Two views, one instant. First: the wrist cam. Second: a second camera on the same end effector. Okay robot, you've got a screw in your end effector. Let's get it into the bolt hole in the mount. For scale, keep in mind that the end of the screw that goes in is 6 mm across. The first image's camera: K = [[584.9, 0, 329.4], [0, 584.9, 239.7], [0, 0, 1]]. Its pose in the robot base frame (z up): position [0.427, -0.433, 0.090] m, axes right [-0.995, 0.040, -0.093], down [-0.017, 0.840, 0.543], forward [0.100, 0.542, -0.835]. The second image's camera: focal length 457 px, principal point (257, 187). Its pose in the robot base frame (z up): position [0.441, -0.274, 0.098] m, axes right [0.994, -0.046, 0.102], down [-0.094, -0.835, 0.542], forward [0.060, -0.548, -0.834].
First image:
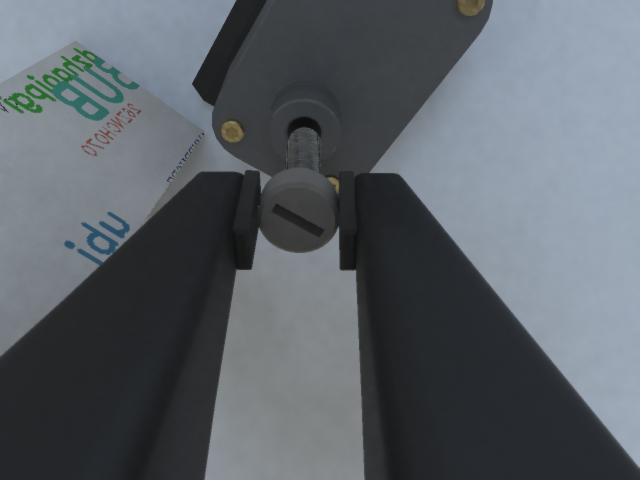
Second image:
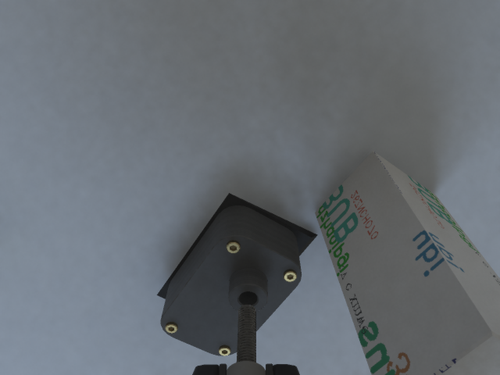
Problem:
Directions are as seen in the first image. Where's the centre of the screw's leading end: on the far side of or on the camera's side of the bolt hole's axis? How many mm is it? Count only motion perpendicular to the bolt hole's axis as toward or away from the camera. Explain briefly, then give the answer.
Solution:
The first image: tip at (304, 142), bolt hole at (304, 134)
The second image: tip at (247, 310), bolt hole at (248, 299)
Let g be the gap along the axis, d the offset away from the first image's camera, and s the offset to the right in the first image
s ≈ 0.2 mm
In the first image it looks 1.5 mm out along the axis: 0.44 g + 0.9 d = 1.5
In the second image it looks 3.5 mm out along the axis: 0.69 g - 0.73 d - 0.05 s = 3.5
Solving: g = 4.5 mm, d = -0.5 mm
Answer: 0.5 mm to the camera's side
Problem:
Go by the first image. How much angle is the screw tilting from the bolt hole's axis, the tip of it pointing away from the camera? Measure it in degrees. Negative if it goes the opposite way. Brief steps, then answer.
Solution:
Tip at (304, 142)
20 mm back along its center line: (300, 193)
If it were straight, that would be at (300, 203)
The difference has a component of 9.3 px towards the camera
At about 5.61 px/mm, that's 9.3 / 5.61 = 1.7 mm
Its tail end leans asin(1.7 / 20) = 5° that way, so its tip points away from the camera
Answer: +5
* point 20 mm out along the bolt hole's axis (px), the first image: (300, 191)
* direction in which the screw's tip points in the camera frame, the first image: [0.00, -0.53, 0.85]
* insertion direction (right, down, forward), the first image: [0.00, -0.60, 0.80]
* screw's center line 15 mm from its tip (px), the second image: (246, 349)
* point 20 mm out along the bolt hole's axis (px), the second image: (247, 346)
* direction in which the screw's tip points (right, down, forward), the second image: [0.00, -0.56, 0.83]
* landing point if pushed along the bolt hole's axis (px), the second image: (247, 300)
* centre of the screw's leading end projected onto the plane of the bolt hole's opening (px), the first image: (305, 131)
